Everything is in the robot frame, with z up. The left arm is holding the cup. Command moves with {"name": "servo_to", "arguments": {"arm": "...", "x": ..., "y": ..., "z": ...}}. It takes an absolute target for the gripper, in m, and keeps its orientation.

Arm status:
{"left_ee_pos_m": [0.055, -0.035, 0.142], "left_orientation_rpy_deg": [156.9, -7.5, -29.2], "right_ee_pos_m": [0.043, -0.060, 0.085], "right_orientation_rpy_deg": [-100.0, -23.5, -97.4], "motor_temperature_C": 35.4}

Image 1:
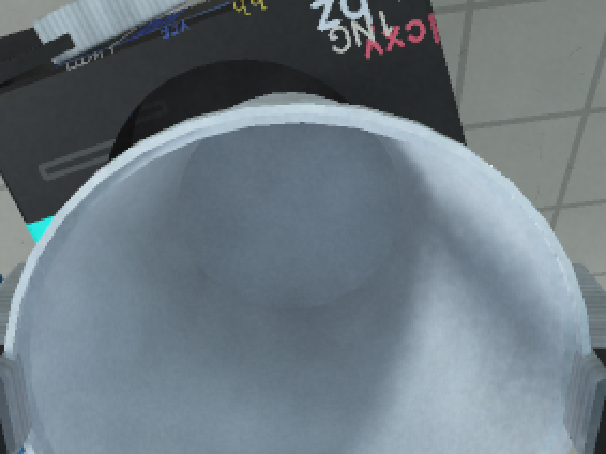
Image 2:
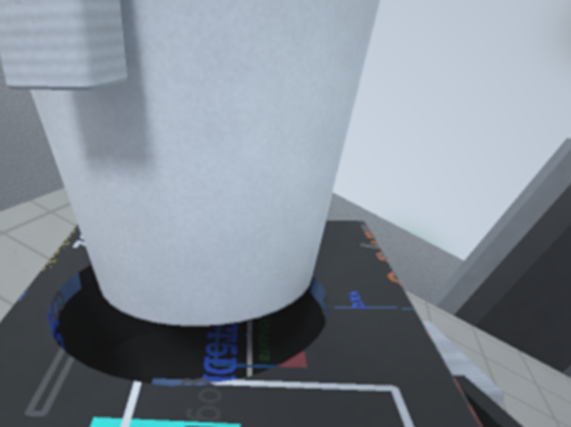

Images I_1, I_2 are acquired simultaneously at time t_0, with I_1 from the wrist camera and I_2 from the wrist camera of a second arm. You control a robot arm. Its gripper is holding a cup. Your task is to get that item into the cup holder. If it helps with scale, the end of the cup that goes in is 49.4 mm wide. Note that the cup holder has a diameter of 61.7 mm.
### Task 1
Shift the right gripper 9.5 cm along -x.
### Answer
{"name": "servo_to", "arguments": {"arm": "right", "x": -0.052, "y": -0.060, "z": 0.085}}
